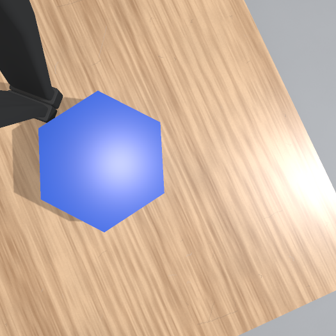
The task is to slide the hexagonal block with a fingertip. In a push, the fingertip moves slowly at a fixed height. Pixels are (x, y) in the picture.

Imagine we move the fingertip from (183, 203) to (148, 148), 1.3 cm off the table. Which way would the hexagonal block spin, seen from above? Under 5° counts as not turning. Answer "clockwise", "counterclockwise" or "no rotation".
counterclockwise
